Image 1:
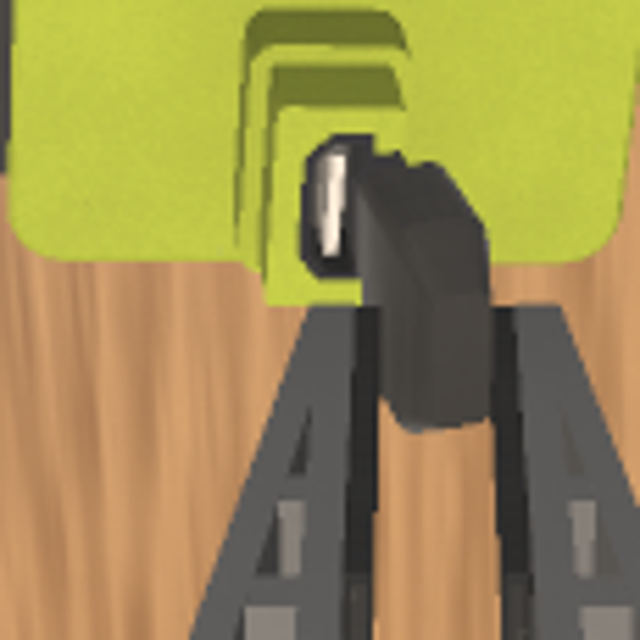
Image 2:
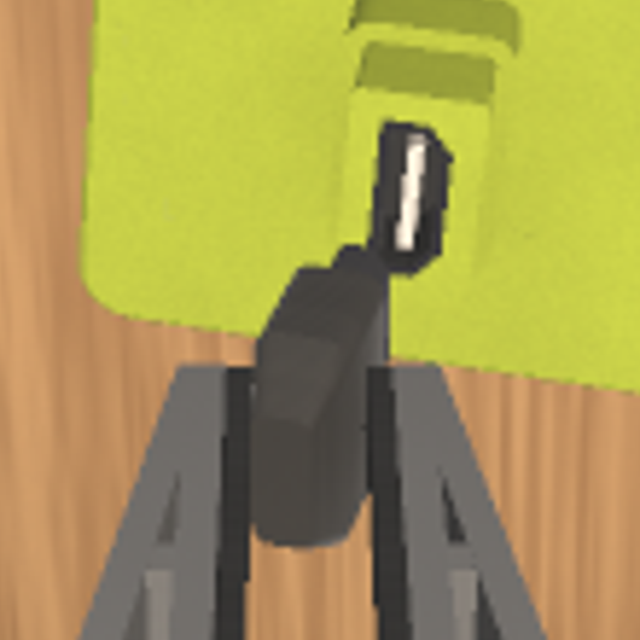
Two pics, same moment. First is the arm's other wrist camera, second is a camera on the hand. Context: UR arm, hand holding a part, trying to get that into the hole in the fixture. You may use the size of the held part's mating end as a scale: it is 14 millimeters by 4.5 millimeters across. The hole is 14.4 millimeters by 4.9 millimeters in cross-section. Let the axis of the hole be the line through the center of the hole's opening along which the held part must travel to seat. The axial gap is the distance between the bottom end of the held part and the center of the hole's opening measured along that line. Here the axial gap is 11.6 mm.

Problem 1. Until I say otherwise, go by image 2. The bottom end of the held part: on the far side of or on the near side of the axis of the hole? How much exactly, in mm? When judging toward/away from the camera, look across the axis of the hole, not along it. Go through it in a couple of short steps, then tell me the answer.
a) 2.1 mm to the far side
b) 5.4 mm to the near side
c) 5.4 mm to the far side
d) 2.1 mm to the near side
Image 2: tip at [366, 310], hole at [409, 201]
Image 1: tip at [376, 219], hole at [335, 208]
Let g be the gap along the axis, d the offset away from image 2's camera, and s the offset to the right in image 2
s ≈ -2.0 mm
In image 2 it looks 10.5 mm out along the axis: 0.5 g + 0.87 d + 0.01 s = 10.5
In image 1 it looks 1.8 mm out along the axis: 0.49 g - 0.83 d - 0.27 s = 1.8
Solving: g = 11.7 mm, d = 5.4 mm
Final answer: c

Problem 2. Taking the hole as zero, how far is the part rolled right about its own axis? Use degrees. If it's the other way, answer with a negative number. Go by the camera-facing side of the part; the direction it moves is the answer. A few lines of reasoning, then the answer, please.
Across its tip, its midline runs from [342, 306] to [390, 314]
Matched to the hole, that would run from [342, 305] to [390, 316]
So it's rolled about 5° left
Final answer: -5

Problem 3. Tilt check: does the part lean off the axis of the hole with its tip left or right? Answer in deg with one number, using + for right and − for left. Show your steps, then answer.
Tip at [366, 310]
20 mm back along its center line: [303, 438]
If it were straight, that would be at [341, 439]
The difference has a component of 37.1 px left
At about 11.96 px/mm, that's 37.1 / 11.96 = 3.1 mm
Its back end leans asin(3.1 / 20) = 9° that way, so its tip points right
Final answer: 9
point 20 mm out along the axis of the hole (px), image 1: [357, 315]
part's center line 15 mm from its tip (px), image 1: [423, 296]
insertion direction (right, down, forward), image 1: [-0.13, -0.34, 0.93]
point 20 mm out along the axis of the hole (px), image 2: [388, 315]
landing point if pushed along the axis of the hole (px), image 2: [379, 245]
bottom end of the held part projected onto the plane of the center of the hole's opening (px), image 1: [362, 161]

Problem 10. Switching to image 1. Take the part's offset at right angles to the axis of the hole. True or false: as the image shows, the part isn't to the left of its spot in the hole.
True

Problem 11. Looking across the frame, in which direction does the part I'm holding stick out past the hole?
To the right.

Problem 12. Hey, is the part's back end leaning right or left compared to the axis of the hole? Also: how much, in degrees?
right, 9°

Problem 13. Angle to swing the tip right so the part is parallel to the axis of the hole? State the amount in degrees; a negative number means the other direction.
9
